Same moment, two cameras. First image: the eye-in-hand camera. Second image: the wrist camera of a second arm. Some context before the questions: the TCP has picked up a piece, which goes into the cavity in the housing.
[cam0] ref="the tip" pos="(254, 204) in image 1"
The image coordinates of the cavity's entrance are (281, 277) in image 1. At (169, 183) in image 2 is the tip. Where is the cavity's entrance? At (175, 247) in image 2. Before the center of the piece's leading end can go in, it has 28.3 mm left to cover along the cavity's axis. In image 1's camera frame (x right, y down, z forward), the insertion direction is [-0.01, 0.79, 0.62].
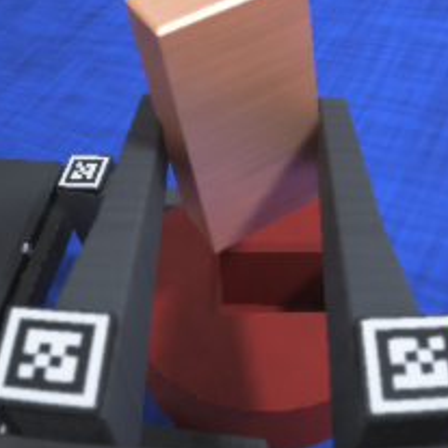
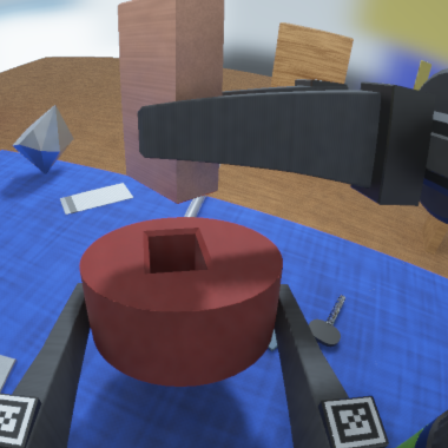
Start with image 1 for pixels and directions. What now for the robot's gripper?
Swing the piece's back end 8° to the right, pivoting on its tip. Turn it 31° clockwise, as seen from its back end. Shift the piece 7.8 mm to the right. Then slide it straight in.
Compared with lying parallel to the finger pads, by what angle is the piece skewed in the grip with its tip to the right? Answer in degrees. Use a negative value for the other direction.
+8
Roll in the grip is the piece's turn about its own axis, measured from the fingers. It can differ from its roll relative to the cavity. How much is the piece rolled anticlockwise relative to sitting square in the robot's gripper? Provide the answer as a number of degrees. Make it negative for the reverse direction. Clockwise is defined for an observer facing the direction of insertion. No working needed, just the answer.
+31
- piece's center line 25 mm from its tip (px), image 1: (240, 129)
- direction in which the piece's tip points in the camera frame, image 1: [0.13, 0.78, 0.61]
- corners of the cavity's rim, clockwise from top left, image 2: (147, 232), (195, 229), (208, 266), (149, 270)
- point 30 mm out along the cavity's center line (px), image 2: (172, 173)
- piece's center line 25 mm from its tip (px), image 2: (168, 112)
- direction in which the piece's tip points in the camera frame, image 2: [0.00, 0.78, 0.62]
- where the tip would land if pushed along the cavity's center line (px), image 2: (172, 256)
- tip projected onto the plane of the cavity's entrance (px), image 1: (253, 271)
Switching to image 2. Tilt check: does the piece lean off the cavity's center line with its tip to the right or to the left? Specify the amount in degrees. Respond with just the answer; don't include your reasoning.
1° left
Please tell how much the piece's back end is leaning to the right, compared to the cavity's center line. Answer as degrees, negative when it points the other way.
+1
